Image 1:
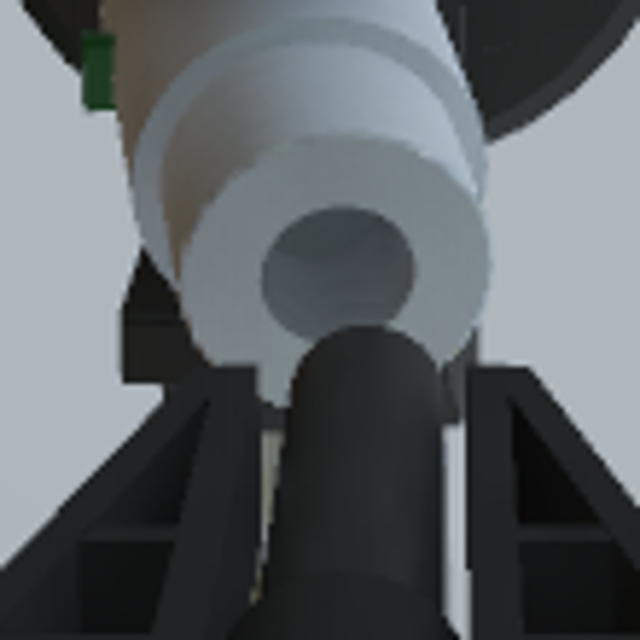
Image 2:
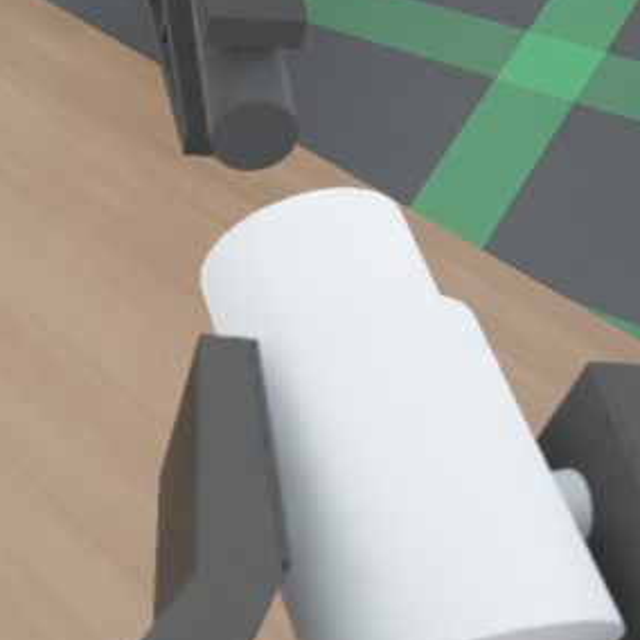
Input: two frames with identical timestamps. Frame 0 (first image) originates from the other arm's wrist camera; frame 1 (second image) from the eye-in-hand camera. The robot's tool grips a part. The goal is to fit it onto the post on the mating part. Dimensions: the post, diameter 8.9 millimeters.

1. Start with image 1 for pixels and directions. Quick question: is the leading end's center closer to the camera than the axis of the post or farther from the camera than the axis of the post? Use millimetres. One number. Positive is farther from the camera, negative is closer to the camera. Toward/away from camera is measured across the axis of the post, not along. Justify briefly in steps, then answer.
Image 1: leading end at (338, 276), post at (367, 399)
Image 2: leading end at (299, 251), post at (254, 137)
Let g be the gap along the axis, d the offset away from image 1's camera, and s the offset to the right in image 1
s ≈ -2.4 mm
In image 1 it looks 7.3 mm out along the axis: 0.32 g - 0.95 d - 0.02 s = 7.3
In image 2 it looks 11.4 mm out along the axis: 0.64 g - 0.17 d - 0.75 s = 11.4
Solving: g = 14.2 mm, d = -2.8 mm
Answer: -2.8
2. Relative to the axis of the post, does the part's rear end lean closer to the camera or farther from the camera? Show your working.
Leading end at (338, 276)
30 mm back along its center line: (278, 63)
If it were straight, that would be at (352, 154)
The difference has a component of 87.0 px closer to the camera
At about 14.13 px/mm, that's 87.0 / 14.13 = 6.2 mm
Its rear end leans asin(6.2 / 30) = 12° that way, so its leading end points farther from the camera
Answer: Closer
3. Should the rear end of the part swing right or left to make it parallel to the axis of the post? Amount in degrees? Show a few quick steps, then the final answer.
Leading end at (338, 276)
30 mm back along its center line: (278, 63)
If it were straight, that would be at (352, 154)
The difference has a component of 82.2 px left
At about 14.54 px/mm, that's 82.2 / 14.54 = 5.7 mm
Its rear end leans asin(5.7 / 30) = 11° that way, so its leading end points right
Answer: Right, 11°
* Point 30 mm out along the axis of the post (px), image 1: (378, 254)
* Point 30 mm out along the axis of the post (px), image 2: (293, 363)
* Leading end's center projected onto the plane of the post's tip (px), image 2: (280, 155)
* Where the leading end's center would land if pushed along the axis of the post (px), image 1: (329, 347)
